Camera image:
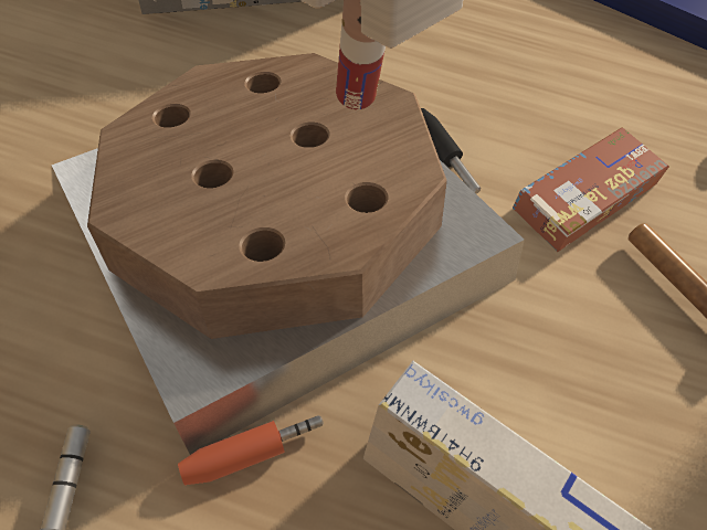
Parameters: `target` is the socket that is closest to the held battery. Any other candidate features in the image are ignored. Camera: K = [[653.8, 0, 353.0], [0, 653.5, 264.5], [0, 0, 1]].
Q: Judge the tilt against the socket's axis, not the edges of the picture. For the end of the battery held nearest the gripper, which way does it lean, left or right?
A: right

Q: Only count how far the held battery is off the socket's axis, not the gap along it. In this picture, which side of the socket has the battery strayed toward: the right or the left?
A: It has strayed toward the left.

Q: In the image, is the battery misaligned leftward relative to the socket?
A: Yes

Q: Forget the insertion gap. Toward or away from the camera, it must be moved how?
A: Away from the camera

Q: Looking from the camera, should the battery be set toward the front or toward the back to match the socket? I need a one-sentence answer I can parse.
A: It should be set toward the back.

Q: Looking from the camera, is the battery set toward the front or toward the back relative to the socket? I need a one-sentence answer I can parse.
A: It is set toward the front.

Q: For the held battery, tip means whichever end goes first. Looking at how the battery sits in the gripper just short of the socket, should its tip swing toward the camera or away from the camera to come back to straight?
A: Its tip should swing 22° toward the camera.
